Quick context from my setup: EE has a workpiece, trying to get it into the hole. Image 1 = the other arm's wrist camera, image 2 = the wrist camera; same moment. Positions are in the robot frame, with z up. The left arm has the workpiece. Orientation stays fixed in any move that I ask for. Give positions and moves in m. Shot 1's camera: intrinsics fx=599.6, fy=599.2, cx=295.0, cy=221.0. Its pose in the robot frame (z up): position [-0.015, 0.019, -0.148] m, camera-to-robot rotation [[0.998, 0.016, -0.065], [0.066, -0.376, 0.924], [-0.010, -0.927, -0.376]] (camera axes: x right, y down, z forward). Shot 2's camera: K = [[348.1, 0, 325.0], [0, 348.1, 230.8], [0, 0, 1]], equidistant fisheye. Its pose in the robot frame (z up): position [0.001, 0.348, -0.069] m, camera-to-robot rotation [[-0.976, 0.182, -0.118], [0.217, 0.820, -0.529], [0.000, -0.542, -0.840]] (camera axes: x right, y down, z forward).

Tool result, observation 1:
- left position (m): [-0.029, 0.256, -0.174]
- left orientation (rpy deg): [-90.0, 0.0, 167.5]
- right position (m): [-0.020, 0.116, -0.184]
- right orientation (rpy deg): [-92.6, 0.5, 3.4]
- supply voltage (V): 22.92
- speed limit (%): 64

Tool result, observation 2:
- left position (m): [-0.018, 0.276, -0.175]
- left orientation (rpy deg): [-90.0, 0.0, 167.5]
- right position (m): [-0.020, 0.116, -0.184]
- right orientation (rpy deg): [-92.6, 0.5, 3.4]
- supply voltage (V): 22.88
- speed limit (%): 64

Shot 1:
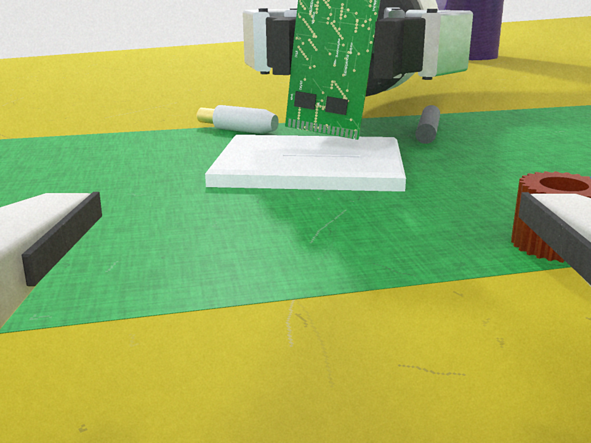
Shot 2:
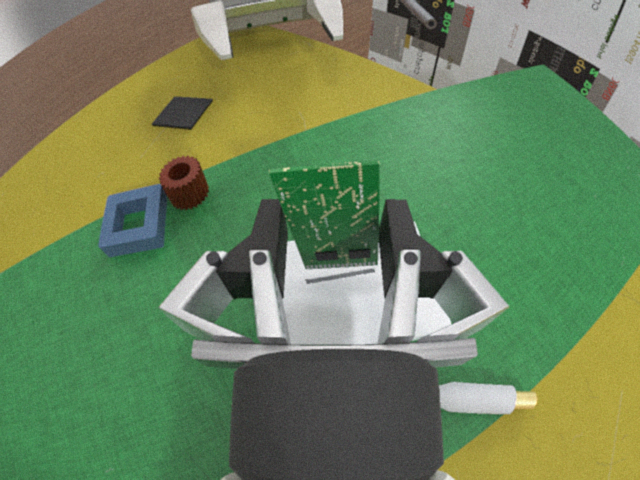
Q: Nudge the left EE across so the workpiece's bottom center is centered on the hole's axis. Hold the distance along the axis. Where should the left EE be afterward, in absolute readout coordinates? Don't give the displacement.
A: [-0.018, 0.276, -0.175]
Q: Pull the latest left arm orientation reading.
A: [-90.0, 0.0, 167.5]
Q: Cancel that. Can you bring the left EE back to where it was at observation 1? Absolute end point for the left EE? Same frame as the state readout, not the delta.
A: [-0.029, 0.256, -0.174]
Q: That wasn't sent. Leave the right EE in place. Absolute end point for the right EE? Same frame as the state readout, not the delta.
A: [-0.020, 0.116, -0.184]
